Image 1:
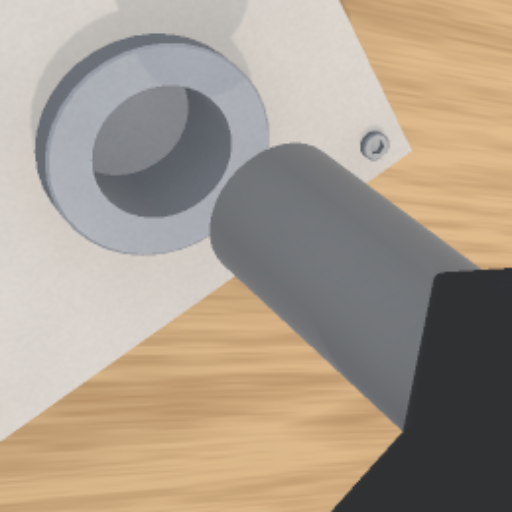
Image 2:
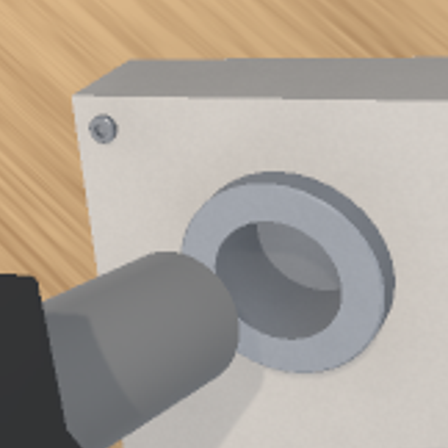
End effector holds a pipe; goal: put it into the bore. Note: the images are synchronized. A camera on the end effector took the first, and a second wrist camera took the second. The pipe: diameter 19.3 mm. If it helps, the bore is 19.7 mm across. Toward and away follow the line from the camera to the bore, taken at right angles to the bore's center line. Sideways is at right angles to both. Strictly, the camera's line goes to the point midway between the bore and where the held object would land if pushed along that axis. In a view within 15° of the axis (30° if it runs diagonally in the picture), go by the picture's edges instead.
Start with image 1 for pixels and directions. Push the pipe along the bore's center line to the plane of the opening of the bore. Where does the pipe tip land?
[212, 152]
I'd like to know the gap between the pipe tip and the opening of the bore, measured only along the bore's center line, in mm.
23
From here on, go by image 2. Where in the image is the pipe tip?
[175, 318]
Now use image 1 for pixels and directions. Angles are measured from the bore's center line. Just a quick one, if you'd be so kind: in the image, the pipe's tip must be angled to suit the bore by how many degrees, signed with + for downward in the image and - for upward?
+8°
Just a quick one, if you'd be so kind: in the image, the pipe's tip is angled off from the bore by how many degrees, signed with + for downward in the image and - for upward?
-8°
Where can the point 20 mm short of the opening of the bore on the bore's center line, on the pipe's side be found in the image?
[217, 204]
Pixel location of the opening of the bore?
[164, 152]
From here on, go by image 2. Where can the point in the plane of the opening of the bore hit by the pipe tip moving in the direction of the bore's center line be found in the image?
[238, 252]
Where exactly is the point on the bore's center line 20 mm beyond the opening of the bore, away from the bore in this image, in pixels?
[224, 342]
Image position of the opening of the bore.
[276, 281]
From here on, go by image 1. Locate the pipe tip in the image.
[276, 210]
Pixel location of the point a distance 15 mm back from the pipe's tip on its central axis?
[342, 265]
